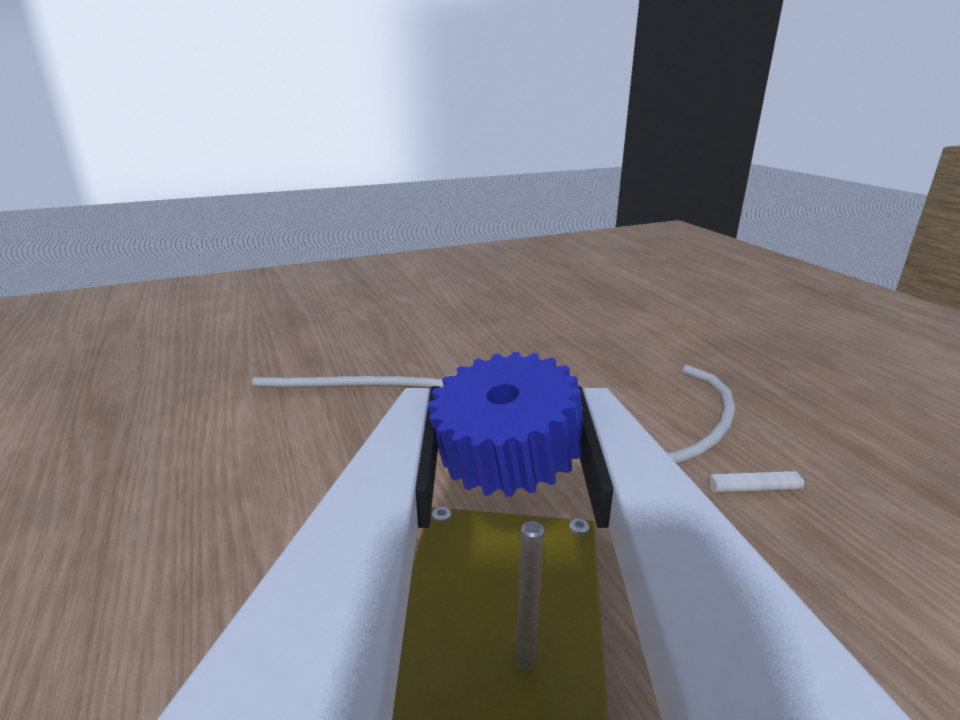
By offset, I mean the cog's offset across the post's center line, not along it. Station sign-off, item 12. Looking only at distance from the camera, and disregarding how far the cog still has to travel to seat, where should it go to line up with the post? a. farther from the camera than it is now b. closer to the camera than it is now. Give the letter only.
b
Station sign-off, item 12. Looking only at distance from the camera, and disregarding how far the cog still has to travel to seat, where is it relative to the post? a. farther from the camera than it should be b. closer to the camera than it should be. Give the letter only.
a
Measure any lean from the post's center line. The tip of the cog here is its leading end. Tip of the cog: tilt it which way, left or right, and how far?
9.0° to the left
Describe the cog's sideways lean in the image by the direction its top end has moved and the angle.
Left, 9.0°
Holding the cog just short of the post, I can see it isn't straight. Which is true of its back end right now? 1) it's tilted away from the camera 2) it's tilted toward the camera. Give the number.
2
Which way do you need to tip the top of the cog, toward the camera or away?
away
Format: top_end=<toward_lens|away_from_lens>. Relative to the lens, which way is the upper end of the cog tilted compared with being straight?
top_end=toward_lens
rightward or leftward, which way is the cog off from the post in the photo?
leftward
